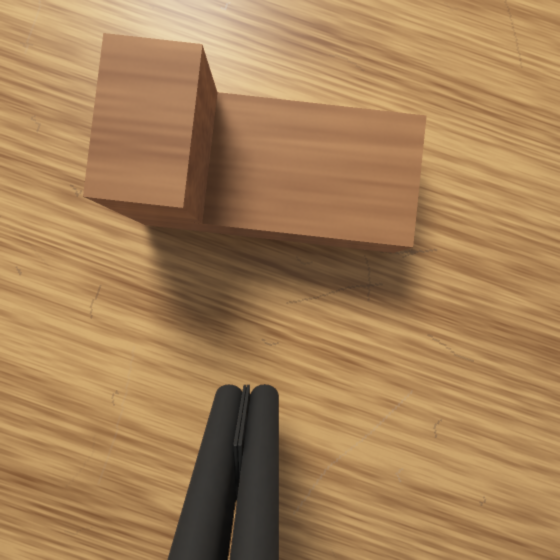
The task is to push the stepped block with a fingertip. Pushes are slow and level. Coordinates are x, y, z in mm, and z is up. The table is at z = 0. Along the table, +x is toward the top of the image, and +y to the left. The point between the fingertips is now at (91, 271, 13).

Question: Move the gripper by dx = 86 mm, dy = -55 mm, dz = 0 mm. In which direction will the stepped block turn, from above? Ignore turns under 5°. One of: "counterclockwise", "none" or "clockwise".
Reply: counterclockwise
